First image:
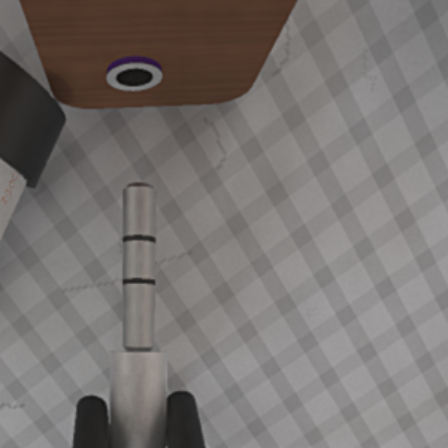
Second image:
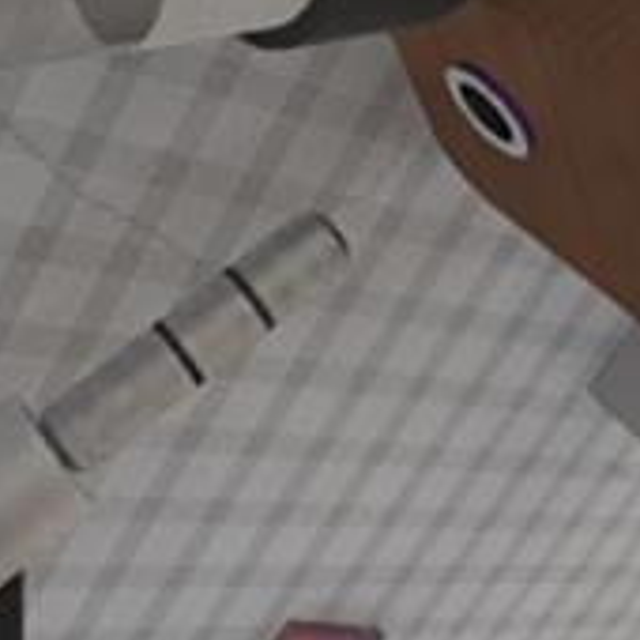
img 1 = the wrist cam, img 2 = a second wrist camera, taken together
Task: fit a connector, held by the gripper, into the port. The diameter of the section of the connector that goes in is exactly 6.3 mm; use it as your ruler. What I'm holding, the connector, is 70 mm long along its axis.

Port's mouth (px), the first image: (134, 77)
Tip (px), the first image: (139, 186)
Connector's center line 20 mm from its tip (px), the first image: (138, 299)
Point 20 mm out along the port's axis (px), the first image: (140, 203)
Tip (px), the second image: (333, 232)
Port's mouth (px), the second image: (486, 112)
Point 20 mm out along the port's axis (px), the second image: (307, 253)
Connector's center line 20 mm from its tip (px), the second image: (150, 375)
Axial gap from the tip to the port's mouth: 17.1 mm
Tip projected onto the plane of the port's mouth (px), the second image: (486, 112)
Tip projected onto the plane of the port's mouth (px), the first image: (134, 77)

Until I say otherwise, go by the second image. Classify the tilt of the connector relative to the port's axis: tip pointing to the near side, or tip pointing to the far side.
Far side
